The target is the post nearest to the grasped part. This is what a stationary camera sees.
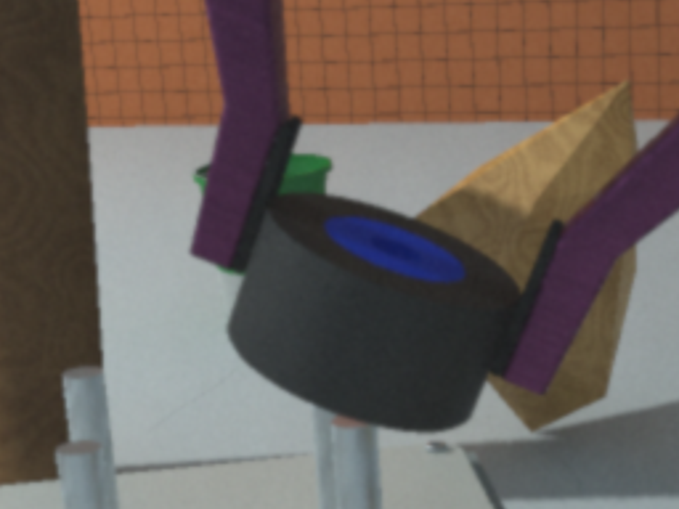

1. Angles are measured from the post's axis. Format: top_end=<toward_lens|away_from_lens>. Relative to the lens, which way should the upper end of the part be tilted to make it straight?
top_end=away_from_lens
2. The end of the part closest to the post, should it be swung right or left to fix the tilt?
It should be swung right.
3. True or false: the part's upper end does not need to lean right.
true
